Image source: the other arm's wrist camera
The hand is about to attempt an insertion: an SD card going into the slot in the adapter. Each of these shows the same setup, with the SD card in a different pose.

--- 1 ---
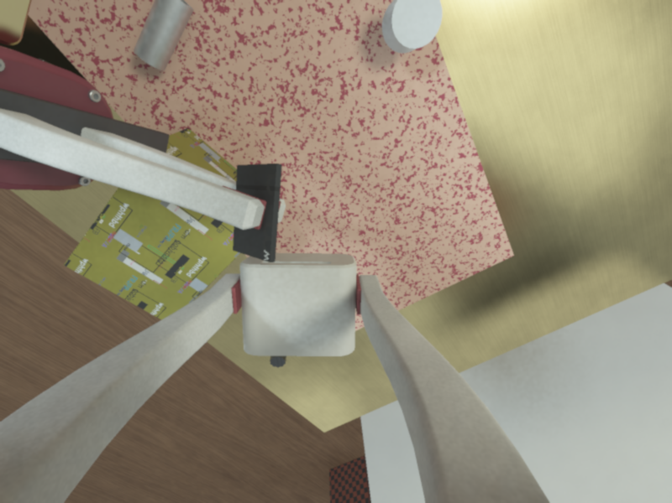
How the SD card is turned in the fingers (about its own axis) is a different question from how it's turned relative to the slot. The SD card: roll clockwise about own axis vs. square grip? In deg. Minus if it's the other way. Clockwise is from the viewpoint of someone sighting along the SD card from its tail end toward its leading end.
29
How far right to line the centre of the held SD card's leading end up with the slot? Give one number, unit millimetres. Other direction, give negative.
15.4
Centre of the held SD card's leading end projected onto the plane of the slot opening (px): (252, 261)
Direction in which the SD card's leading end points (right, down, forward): [-0.10, 0.99, 0.14]

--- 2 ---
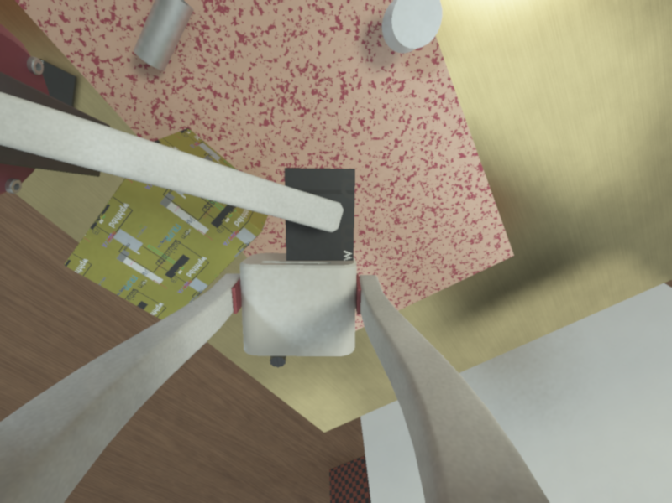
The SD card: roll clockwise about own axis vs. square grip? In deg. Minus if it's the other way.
11
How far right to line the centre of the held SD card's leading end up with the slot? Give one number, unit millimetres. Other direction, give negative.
-8.5
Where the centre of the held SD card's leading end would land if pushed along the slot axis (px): (320, 262)
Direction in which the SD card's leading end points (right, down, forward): [-0.01, 0.98, 0.17]

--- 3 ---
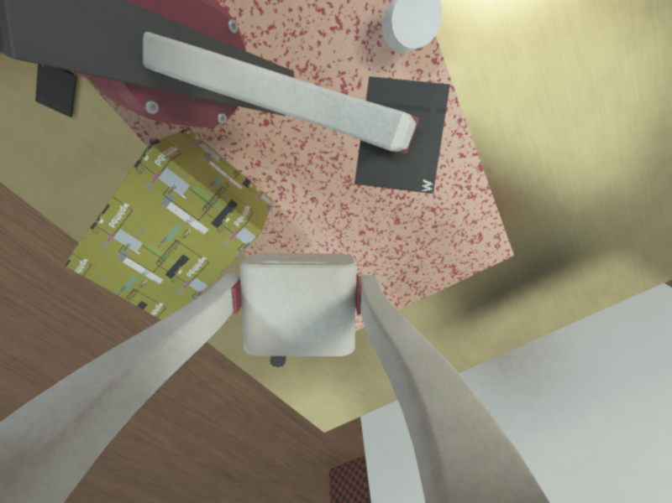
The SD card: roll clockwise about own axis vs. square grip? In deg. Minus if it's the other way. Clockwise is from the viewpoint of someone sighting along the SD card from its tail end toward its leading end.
-25
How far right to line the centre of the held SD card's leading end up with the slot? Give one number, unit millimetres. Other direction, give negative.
-31.7
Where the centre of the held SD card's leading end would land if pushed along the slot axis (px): (389, 270)
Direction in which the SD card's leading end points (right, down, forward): [-0.13, 0.99, 0.07]

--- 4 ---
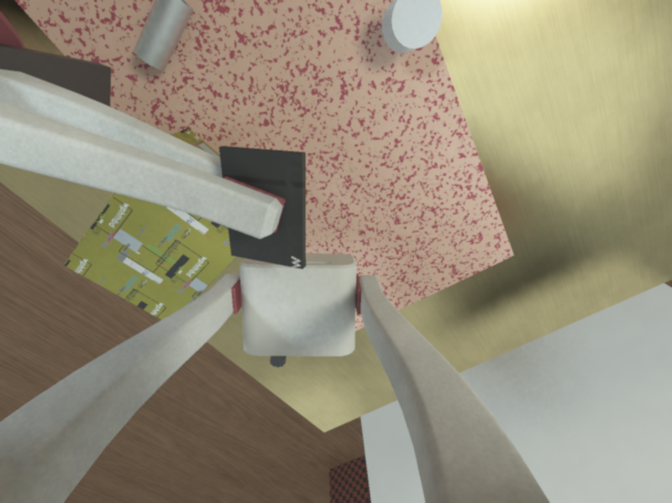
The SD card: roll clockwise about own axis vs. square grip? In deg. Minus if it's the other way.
12
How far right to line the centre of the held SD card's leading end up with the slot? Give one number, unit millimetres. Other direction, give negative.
9.3
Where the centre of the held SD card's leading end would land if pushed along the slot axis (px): (268, 274)
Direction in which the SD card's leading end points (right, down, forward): [-0.04, 0.91, 0.40]

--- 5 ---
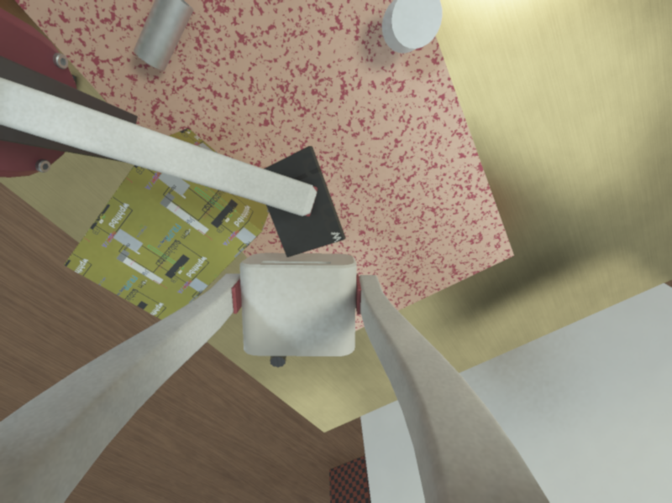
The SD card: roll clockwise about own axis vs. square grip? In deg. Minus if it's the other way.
26
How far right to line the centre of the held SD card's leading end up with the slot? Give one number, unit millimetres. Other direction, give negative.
-6.7
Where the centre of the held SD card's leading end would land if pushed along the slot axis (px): (315, 263)
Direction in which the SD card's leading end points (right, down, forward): [0.34, 0.93, 0.13]

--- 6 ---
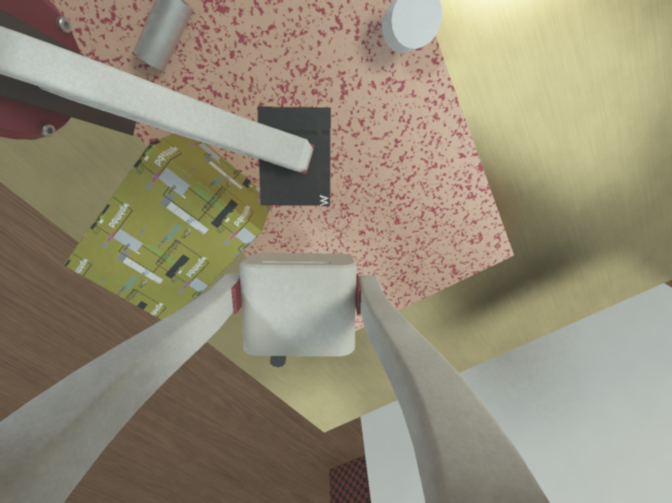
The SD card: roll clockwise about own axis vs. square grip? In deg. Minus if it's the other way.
0
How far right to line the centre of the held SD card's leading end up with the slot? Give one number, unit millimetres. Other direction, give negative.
0.0
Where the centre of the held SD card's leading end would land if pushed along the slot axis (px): (296, 262)
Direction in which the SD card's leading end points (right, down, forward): [-0.01, 0.98, 0.17]

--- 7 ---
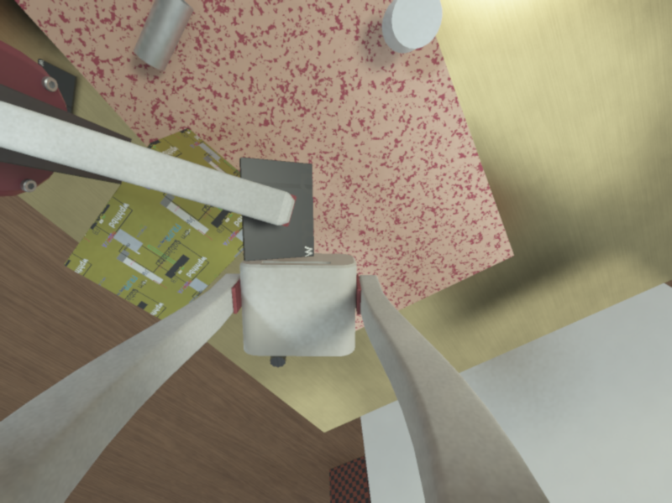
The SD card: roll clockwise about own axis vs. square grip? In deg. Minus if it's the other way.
-30
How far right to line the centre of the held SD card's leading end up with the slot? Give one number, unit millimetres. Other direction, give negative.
5.3
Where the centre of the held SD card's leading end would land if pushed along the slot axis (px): (280, 266)
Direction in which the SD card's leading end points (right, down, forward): [0.02, 1.00, 0.09]

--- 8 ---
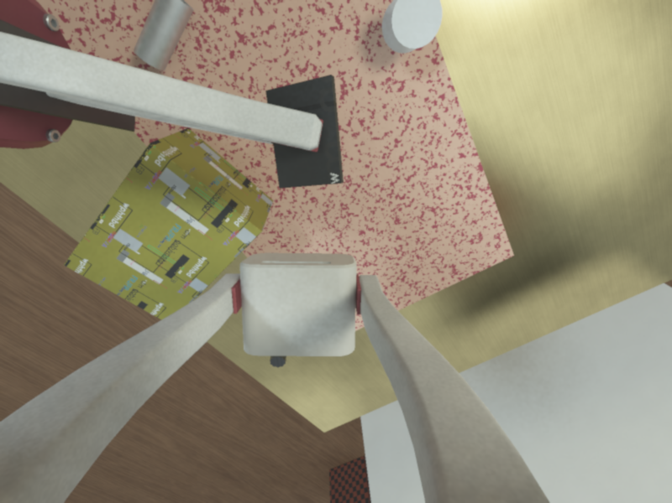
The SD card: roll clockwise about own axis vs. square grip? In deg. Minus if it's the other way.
24
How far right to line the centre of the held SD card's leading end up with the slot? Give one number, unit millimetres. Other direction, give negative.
-5.1
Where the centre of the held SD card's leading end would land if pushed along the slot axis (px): (310, 262)
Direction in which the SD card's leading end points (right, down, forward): [0.10, 0.96, 0.25]
